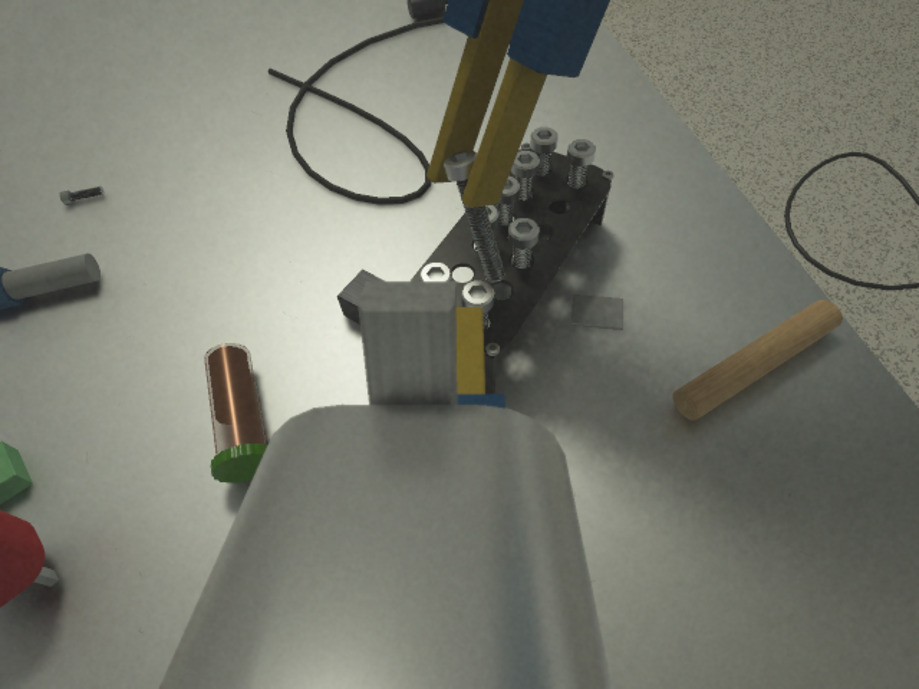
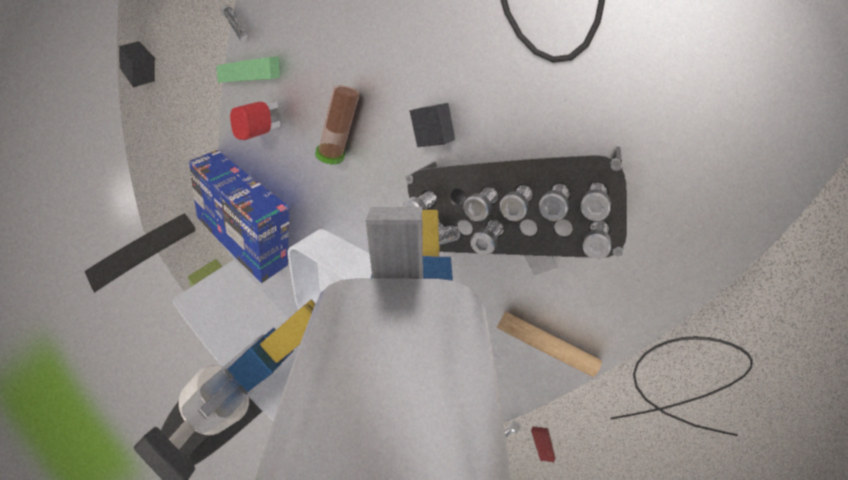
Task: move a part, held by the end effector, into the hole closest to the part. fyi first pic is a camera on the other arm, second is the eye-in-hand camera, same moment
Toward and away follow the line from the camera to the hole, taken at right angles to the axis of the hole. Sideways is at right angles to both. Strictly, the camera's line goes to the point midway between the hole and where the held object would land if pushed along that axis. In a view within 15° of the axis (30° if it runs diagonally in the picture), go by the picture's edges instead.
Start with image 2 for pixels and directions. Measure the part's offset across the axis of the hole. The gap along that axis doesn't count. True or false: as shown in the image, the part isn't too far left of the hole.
False
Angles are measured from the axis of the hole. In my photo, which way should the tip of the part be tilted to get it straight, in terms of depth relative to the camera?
Toward the camera
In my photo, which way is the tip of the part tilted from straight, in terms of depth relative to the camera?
Away from the camera
